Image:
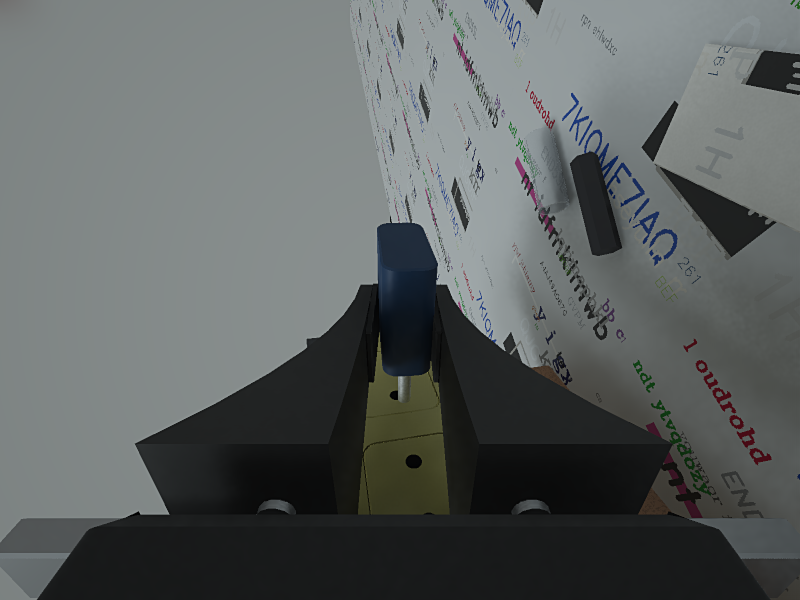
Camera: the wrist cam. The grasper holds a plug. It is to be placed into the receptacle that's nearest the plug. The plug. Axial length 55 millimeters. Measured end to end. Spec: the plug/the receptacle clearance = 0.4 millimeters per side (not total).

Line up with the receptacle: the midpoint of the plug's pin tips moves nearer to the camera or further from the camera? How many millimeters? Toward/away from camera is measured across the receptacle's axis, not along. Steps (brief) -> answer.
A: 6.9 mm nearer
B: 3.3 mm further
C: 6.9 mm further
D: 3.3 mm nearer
Tip at [401, 380], receptacle at [392, 378]
Gap along the axis ≈ 4.9 mm
Pushed straight in, it lands at [401, 390]
Its miss has a component of 12.2 px nearer to the camera
Scale that way ≈ 1.76 px/mm
Offset = 12.2 / 1.76 = 6.9 mm
=> C

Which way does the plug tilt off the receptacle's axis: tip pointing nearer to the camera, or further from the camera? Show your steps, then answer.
If it were straight, the plug would be seen about 49° from end-on
It's seen about 47° from end-on
Its rear end leans 49 - 47 = 2° nearer to the camera, so its tip points further from the camera
=> Further

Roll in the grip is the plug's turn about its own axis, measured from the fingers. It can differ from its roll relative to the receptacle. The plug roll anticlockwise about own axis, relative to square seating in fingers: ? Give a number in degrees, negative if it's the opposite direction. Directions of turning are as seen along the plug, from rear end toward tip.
6

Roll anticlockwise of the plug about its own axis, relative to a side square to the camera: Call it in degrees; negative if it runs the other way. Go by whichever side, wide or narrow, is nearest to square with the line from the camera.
7

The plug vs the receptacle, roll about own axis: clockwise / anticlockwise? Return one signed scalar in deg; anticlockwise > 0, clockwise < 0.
-5

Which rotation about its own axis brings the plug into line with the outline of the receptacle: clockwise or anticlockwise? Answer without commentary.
Anticlockwise
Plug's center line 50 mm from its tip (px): [404, 257]
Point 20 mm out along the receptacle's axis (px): [391, 336]
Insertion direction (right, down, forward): [-0.01, 0.87, 0.49]
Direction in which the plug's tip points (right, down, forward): [-0.02, 0.85, 0.52]
